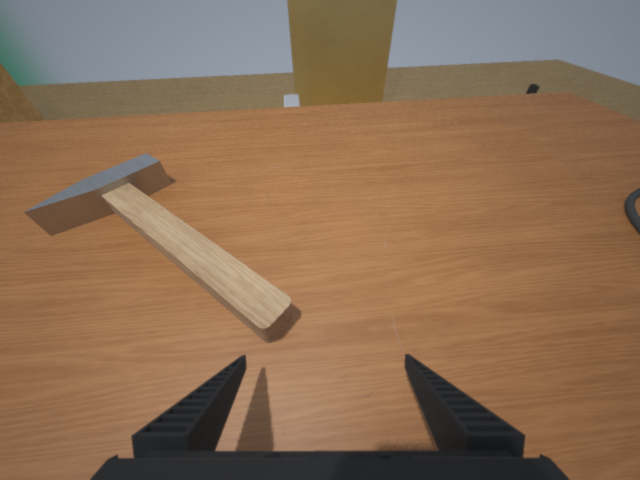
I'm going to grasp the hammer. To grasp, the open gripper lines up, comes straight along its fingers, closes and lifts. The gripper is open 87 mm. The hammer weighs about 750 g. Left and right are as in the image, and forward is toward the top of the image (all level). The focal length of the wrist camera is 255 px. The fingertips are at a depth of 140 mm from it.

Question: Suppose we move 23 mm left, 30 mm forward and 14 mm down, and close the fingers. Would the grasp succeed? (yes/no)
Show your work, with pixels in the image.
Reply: Open fingertips: (225, 322) and (354, 321)
Their height above the table: 10 mm
Way in: clear.
The fingers overlap it by 15 mm from their tips.
They only catch its edge, so the first finger pushes it aside.
Answer: no

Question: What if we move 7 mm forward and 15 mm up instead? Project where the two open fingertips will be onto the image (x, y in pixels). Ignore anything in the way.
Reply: (242, 338) and (408, 337)

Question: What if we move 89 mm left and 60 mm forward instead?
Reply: (139, 274) and (260, 273)

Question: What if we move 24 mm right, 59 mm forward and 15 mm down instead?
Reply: (298, 286) and (414, 284)
